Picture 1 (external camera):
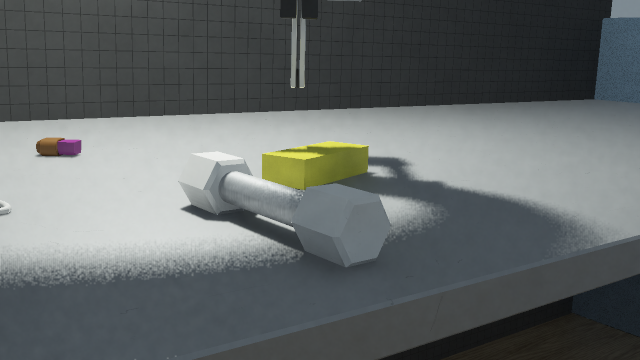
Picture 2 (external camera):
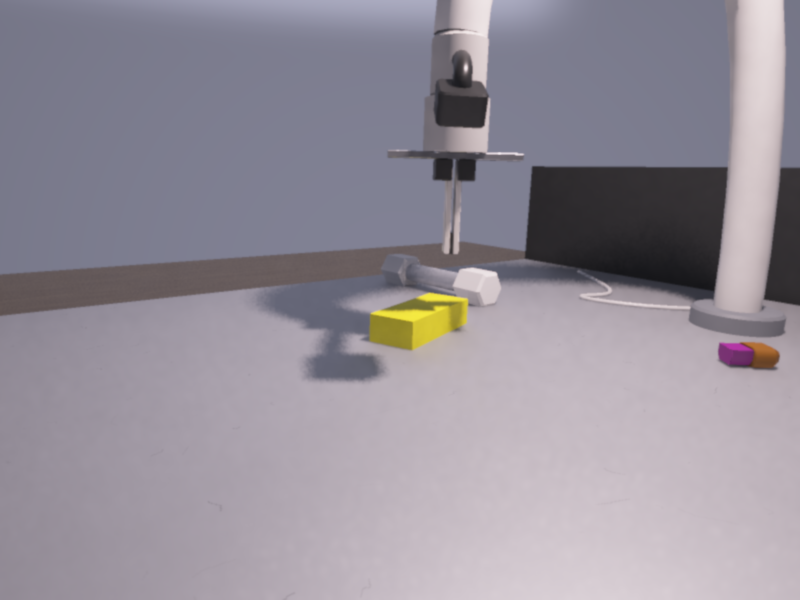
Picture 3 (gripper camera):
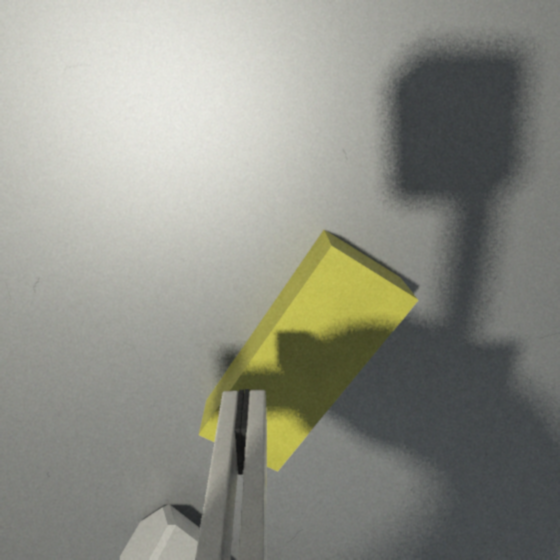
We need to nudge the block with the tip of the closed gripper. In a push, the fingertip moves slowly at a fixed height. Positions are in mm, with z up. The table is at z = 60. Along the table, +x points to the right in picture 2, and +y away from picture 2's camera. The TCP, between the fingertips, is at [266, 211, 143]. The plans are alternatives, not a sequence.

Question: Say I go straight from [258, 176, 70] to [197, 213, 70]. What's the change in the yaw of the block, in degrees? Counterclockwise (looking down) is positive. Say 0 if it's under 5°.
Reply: -43

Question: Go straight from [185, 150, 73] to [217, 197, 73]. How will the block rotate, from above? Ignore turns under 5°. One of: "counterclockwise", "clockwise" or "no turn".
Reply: no turn

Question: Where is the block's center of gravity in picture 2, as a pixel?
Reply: [421, 318]

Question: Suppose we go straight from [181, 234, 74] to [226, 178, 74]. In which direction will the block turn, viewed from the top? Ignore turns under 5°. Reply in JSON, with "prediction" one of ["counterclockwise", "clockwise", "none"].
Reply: {"prediction": "counterclockwise"}

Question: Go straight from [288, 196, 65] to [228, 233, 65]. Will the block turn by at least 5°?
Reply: Yes.

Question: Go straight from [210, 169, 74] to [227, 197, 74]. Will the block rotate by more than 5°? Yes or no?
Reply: No

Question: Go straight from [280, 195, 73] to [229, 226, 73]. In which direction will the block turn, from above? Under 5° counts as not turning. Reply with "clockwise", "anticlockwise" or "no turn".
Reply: clockwise

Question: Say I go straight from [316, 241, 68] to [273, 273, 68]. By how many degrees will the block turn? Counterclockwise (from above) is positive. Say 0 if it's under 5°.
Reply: 19

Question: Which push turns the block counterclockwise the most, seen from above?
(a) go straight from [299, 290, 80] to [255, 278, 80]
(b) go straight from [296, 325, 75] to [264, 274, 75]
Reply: (a)

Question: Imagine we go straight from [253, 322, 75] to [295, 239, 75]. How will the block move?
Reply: It slides, and turns clockwise by about 25° (seen from above).

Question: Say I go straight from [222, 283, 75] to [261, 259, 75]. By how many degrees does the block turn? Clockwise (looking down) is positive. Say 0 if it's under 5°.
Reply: 27

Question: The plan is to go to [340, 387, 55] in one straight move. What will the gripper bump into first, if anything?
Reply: The dumbbell

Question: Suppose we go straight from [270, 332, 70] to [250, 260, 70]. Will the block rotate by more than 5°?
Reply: No

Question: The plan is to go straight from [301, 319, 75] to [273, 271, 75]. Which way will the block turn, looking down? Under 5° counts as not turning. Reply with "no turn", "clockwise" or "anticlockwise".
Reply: no turn
